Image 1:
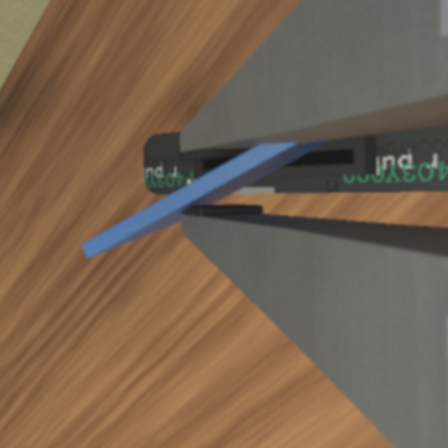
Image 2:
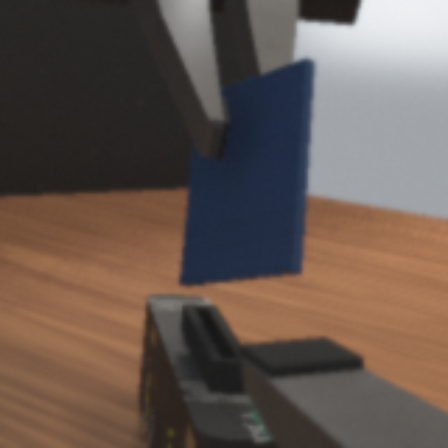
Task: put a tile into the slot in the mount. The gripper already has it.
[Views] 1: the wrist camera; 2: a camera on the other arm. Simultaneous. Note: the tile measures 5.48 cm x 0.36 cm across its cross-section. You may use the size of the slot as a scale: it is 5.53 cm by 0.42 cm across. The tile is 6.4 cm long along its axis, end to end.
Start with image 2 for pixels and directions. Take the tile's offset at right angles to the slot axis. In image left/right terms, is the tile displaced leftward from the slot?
No
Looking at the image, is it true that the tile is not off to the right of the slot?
No
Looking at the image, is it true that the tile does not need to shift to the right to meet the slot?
Yes
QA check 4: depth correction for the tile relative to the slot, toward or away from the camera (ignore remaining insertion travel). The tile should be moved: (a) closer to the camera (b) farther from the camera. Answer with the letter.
a
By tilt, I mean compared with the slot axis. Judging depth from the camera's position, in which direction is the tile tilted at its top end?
Away from the camera's position
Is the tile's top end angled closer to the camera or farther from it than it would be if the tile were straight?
It's angled farther from the camera.
